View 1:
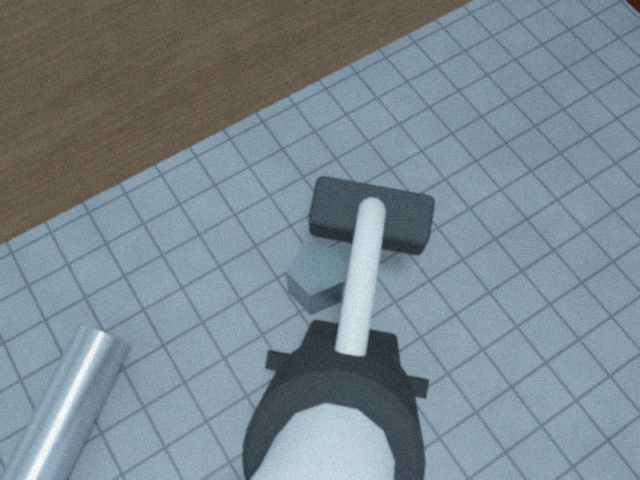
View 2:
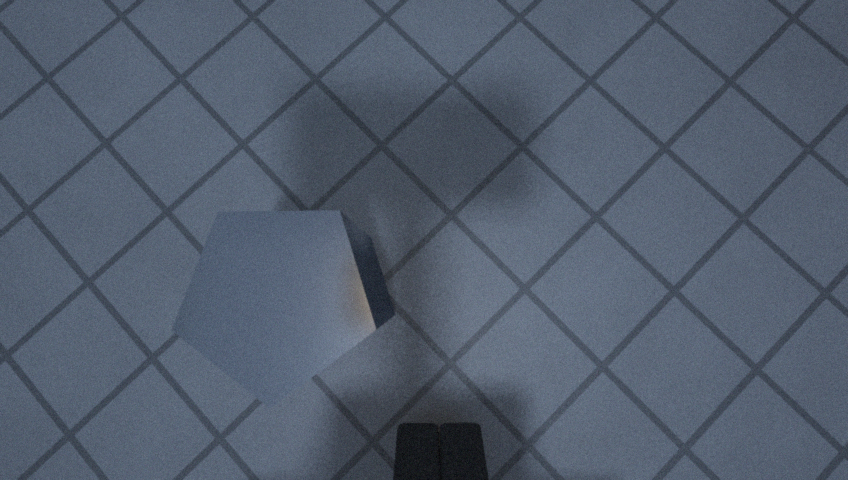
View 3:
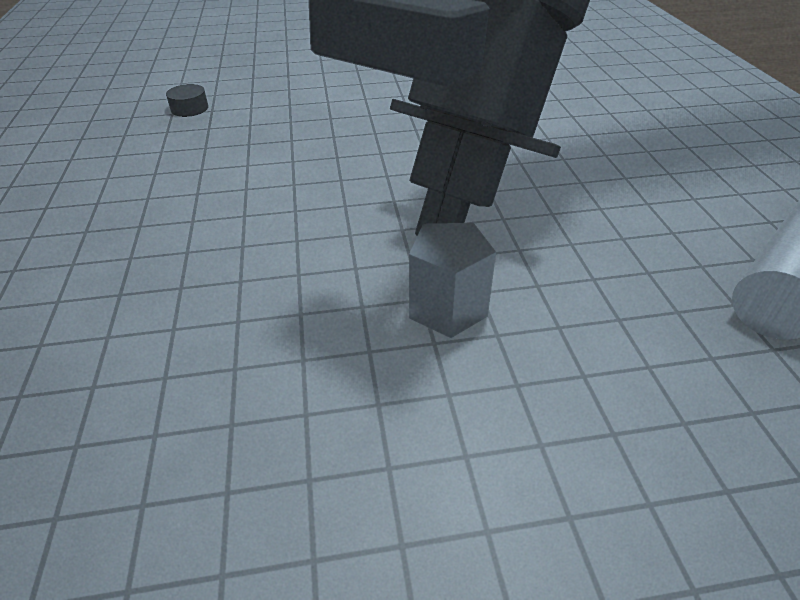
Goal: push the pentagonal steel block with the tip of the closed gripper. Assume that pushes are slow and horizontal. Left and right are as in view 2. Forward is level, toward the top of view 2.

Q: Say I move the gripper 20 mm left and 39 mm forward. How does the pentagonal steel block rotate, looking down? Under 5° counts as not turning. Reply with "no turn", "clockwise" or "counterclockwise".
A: counterclockwise
